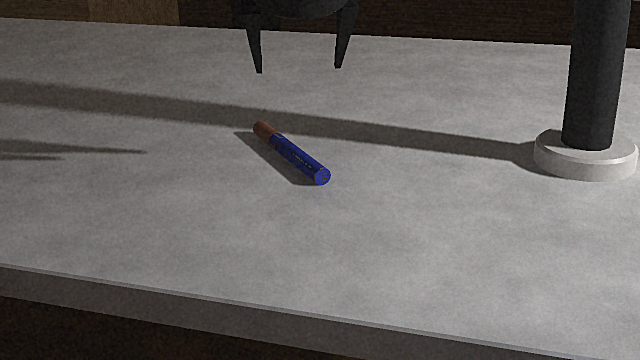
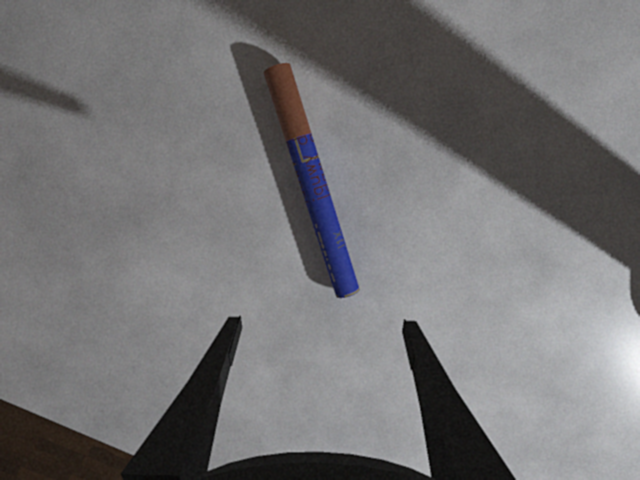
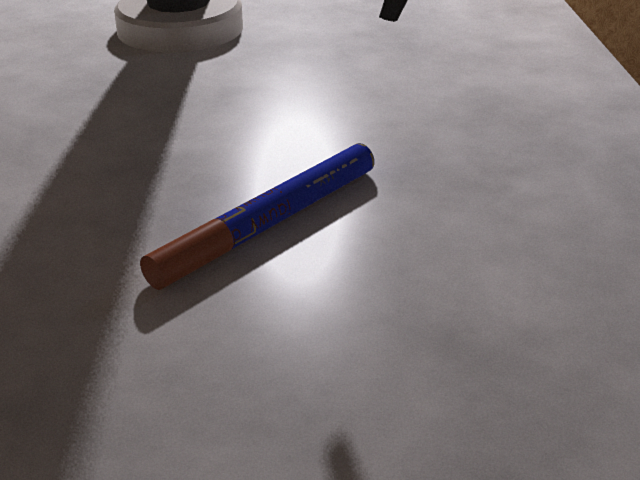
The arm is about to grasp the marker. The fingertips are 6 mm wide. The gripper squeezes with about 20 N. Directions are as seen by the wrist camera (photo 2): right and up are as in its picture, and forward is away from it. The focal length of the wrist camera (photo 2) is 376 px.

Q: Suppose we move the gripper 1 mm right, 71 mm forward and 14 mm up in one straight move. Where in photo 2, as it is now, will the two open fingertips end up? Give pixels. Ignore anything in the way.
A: (269, 269) and (377, 272)

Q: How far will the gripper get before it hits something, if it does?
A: All the way

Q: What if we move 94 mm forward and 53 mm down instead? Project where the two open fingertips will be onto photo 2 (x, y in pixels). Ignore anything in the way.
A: (272, 372) and (370, 374)

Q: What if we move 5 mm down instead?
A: (241, 334) and (402, 338)

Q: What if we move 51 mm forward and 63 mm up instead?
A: (262, 179) and (381, 181)

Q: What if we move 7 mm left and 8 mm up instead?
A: (222, 300) and (383, 304)

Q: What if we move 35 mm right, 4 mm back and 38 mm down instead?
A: (332, 424) and (497, 428)

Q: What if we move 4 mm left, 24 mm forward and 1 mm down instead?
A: (243, 312) and (381, 315)

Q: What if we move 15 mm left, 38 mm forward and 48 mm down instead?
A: (227, 403) and (354, 406)
